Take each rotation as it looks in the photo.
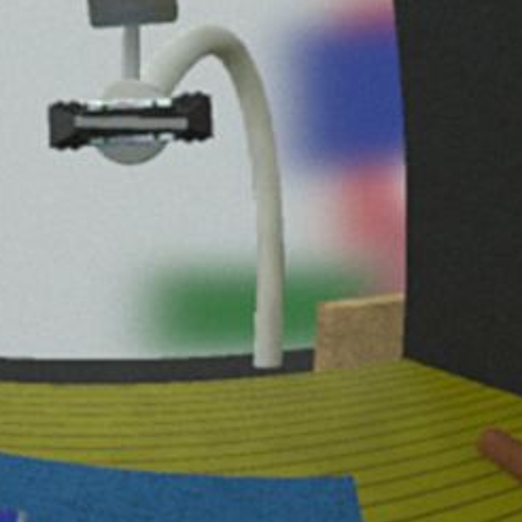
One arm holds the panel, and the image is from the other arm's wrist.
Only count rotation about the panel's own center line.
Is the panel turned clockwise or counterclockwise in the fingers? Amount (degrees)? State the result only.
Clockwise, 5°
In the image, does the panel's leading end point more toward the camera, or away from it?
Toward
